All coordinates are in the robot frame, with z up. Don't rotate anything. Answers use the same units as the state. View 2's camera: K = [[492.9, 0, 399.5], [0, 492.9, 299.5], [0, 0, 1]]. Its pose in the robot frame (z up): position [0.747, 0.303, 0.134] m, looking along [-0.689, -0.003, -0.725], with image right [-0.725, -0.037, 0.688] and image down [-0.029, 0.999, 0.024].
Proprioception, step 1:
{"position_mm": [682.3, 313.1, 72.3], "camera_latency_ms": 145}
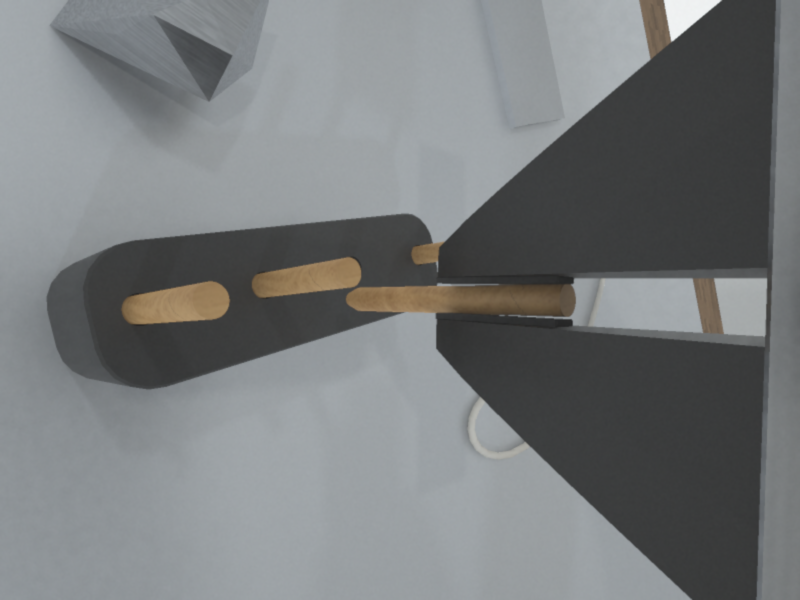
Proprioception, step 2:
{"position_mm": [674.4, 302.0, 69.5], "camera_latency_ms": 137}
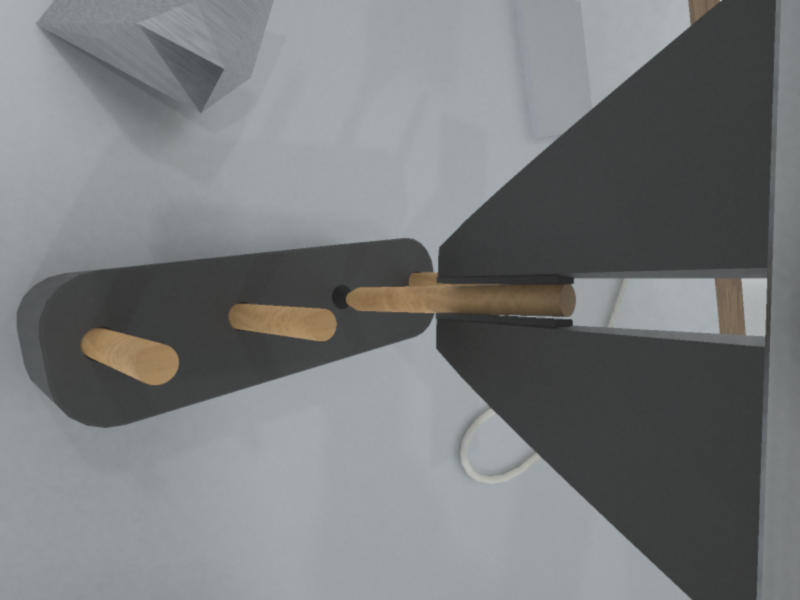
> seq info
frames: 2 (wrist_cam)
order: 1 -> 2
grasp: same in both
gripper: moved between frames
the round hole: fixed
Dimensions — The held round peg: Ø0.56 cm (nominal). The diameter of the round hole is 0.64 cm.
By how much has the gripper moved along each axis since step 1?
[-7.9, -11.1, -2.8]
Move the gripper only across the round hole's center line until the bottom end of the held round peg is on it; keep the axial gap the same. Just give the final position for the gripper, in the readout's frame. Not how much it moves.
[673.7, 301.5, 69.5]
